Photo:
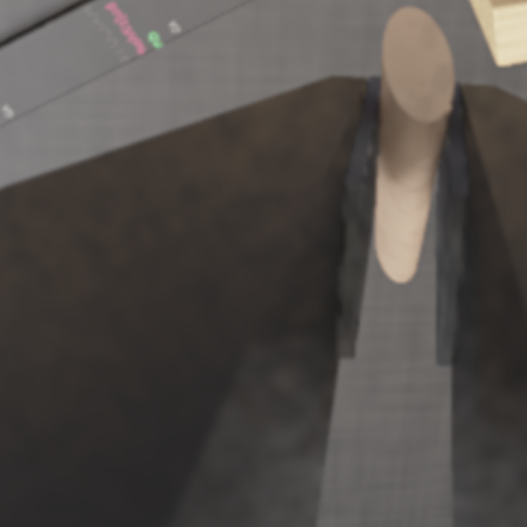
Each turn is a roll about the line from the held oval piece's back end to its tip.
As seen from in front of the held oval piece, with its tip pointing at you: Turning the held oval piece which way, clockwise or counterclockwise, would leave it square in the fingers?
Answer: Counterclockwise

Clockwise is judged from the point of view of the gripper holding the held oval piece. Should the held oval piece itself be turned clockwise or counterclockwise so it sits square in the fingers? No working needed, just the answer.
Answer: Clockwise
